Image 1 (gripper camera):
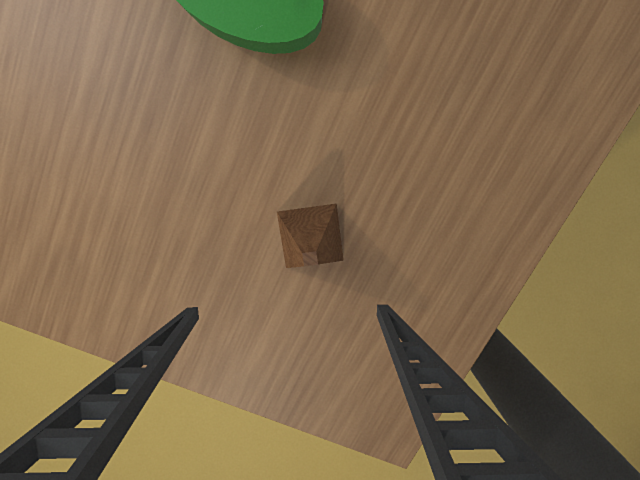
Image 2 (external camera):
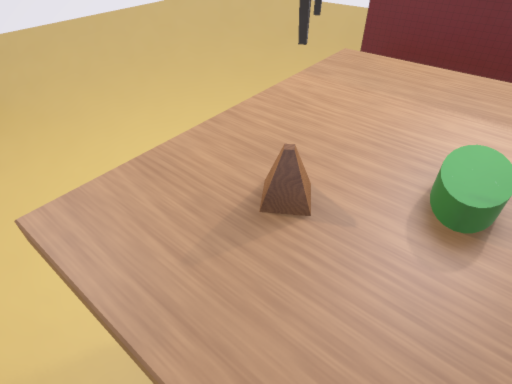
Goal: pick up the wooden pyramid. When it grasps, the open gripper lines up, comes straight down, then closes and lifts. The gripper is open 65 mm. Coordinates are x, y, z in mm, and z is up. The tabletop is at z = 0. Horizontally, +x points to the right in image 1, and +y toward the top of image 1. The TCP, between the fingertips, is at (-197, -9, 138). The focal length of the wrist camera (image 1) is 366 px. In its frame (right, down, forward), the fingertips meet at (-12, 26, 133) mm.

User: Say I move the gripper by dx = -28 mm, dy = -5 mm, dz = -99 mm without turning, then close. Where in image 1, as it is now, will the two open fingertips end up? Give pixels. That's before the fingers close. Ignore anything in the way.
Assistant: (202, 249) and (305, 248)

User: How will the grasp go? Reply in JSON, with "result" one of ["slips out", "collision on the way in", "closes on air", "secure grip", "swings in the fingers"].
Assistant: {"result": "collision on the way in"}

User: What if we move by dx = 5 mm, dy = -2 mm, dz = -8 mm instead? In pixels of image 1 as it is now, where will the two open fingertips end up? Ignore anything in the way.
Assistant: (217, 308) and (384, 305)

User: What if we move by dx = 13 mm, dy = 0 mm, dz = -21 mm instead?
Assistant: (246, 289) and (400, 287)

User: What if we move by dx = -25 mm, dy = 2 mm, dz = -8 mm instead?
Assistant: (138, 298) and (308, 296)

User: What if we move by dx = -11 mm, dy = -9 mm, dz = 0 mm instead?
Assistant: (171, 334) and (347, 331)
